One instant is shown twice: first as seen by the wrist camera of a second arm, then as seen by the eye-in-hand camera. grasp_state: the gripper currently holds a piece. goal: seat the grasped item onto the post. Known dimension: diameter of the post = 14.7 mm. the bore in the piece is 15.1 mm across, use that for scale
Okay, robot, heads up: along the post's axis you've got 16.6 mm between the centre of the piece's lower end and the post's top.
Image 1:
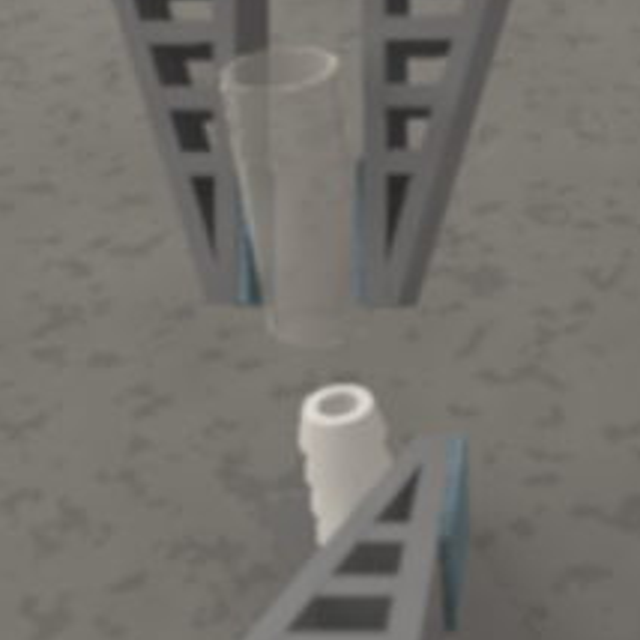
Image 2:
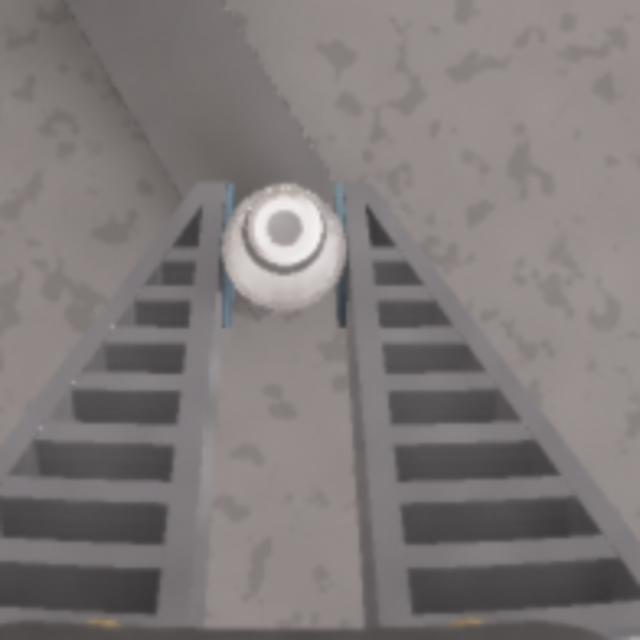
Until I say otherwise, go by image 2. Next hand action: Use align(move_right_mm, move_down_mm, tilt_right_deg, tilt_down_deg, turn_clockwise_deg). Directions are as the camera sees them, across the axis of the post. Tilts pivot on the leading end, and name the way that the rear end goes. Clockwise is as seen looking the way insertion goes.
align(0.0, 0.0, 0, 0, 0)
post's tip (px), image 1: (337, 404)
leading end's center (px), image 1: (323, 319)
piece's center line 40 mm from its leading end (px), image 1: (282, 86)
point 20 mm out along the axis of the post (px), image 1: (319, 301)
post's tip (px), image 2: (284, 228)
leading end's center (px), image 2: (284, 232)
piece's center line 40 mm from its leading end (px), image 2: (284, 247)
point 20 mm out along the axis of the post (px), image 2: (284, 233)
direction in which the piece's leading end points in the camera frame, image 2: [-0.01, 0.05, 1.00]
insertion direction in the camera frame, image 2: [-0.01, 0.05, 1.00]
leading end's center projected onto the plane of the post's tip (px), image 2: (284, 228)
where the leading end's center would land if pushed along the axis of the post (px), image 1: (337, 404)
